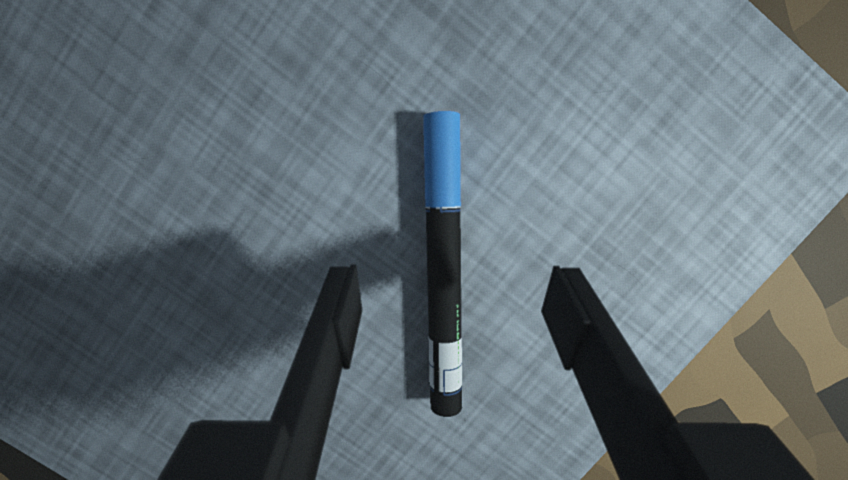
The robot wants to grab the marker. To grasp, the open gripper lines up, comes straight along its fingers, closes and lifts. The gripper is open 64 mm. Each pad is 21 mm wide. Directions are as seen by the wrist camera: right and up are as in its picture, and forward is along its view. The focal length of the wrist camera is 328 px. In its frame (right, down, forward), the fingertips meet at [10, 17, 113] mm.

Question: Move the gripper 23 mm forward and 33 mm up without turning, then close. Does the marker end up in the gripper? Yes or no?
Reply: No

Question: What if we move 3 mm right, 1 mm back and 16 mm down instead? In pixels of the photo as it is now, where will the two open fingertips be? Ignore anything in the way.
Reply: [369, 336] and [557, 337]

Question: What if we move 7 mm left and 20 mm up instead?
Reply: [339, 230] and [525, 231]
